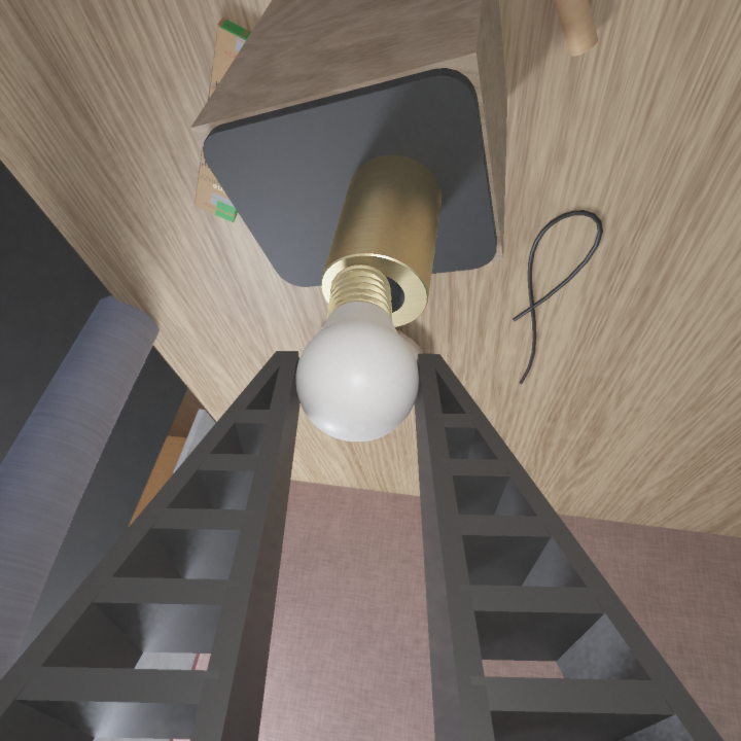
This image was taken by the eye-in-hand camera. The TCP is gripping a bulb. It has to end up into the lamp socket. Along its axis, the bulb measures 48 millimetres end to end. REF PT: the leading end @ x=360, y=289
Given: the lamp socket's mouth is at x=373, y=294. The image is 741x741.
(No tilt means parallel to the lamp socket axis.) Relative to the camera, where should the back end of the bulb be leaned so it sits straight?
Away from the camera
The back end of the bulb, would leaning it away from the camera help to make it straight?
Yes
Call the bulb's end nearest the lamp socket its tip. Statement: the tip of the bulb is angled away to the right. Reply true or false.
false
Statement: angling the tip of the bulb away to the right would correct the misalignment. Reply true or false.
true
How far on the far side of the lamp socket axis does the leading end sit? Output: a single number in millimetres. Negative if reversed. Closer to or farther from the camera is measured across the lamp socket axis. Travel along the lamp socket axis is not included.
-4
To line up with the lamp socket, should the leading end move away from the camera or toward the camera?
away
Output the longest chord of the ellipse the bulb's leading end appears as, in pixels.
56 px
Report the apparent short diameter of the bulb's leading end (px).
46 px
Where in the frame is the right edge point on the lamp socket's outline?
x=404, y=301
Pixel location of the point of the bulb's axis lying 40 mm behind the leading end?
x=356, y=397
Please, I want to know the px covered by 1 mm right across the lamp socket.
3.5
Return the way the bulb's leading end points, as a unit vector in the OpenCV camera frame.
[0.02, -0.70, 0.72]
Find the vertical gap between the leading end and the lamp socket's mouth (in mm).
2 mm
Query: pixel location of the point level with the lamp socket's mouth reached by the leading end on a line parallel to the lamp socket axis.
x=362, y=283
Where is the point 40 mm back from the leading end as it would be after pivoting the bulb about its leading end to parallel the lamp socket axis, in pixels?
x=330, y=417
